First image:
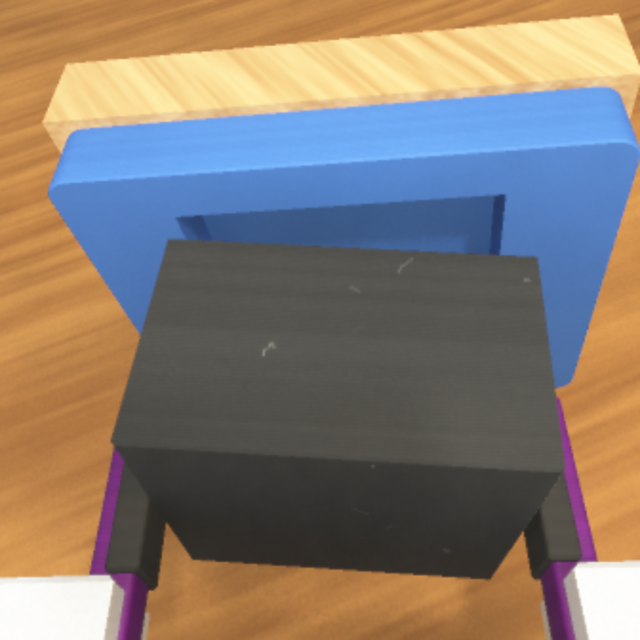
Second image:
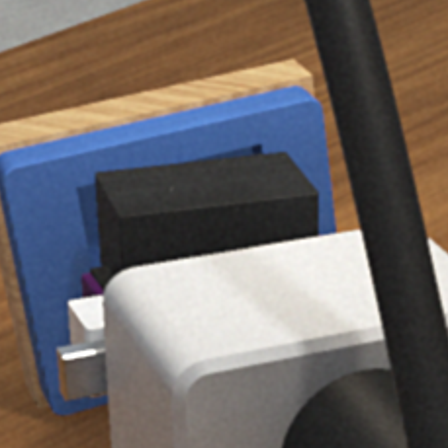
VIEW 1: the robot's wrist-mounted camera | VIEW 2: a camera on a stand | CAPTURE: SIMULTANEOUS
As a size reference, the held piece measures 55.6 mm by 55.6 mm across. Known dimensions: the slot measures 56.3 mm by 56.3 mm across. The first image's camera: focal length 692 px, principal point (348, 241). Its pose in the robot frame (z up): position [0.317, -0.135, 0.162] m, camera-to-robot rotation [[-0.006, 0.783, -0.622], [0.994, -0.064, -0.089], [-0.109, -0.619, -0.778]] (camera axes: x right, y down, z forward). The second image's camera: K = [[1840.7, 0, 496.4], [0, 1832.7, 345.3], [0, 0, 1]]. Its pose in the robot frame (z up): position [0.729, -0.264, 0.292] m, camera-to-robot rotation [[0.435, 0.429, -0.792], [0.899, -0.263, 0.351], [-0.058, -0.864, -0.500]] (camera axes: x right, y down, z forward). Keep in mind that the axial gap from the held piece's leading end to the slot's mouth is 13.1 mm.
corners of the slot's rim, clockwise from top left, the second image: (76, 187), (261, 143), (283, 308), (108, 355)
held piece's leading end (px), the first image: (350, 339)
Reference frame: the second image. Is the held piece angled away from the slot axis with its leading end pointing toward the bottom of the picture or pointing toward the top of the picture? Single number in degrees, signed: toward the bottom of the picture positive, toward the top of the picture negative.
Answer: -0.2
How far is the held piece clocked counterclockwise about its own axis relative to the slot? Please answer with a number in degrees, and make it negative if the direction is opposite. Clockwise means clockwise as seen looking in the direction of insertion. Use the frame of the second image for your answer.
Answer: -6.2
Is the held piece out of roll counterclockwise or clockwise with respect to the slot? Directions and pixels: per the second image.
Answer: clockwise
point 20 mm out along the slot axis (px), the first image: (354, 389)
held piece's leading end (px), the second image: (194, 249)
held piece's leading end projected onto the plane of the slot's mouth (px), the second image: (181, 232)
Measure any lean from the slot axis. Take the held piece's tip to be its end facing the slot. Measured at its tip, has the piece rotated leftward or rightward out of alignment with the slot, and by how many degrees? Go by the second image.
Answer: Rightward, 3.3°
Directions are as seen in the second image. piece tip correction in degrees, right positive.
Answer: -3.3
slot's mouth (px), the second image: (184, 250)
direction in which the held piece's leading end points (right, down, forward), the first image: [0.06, -0.78, 0.62]
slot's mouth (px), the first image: (354, 298)
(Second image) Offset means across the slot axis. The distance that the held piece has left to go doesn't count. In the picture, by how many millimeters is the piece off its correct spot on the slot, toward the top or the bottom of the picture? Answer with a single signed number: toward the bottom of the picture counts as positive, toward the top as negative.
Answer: -6.1 mm
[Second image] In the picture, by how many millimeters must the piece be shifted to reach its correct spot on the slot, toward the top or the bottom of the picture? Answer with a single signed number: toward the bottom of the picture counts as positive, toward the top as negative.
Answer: +6.1 mm
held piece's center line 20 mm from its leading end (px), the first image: (343, 446)
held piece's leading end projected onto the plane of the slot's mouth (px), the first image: (351, 280)
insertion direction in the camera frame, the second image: [-0.43, -0.43, 0.79]
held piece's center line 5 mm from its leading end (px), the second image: (199, 256)
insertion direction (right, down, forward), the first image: [0.01, -0.78, 0.62]
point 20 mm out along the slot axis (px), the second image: (205, 277)
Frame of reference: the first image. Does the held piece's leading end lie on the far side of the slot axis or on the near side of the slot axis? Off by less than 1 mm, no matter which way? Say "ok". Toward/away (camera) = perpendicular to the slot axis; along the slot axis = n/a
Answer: near side
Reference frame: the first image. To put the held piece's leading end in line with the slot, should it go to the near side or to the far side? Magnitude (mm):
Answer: far side, 6.1 mm
